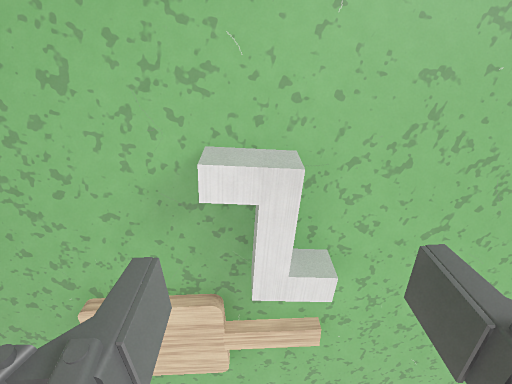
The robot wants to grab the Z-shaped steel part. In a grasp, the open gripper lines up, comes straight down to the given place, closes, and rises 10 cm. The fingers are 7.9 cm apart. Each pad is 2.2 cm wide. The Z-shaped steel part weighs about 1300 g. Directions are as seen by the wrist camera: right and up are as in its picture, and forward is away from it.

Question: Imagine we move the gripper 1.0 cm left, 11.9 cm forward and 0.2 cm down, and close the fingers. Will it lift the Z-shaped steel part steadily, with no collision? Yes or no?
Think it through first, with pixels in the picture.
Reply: Open fingertips: (204, 234) and (308, 229)
Their height above the table: 1.8 cm
Way in: clear.
The fingers overlap it by 1.5 cm from their tips.
Width at the pads: 2.6 cm
Once gripped, the pads press on it head-on.
Weight: about 1300 g
Center of mass: (273, 229), 0.0 cm horizontally from the middle of where it's gripped
The pads can hold that.
Answer: Yes
